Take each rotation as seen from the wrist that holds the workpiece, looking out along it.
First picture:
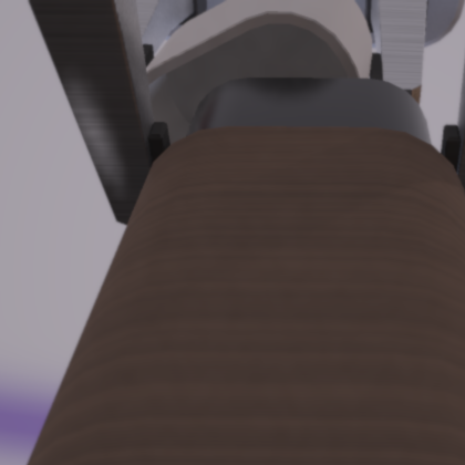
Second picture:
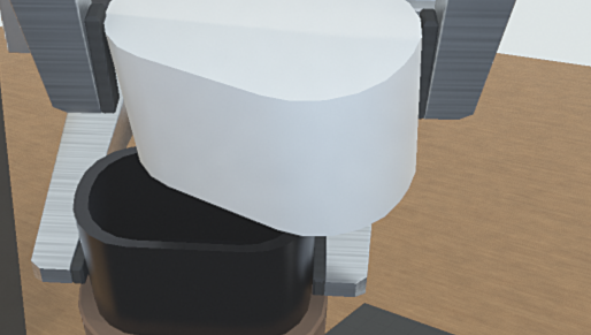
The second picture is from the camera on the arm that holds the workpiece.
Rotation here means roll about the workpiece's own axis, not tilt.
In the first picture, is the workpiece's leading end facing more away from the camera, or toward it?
Toward
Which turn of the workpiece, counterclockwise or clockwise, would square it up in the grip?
Counterclockwise
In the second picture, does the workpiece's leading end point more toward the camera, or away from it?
Away
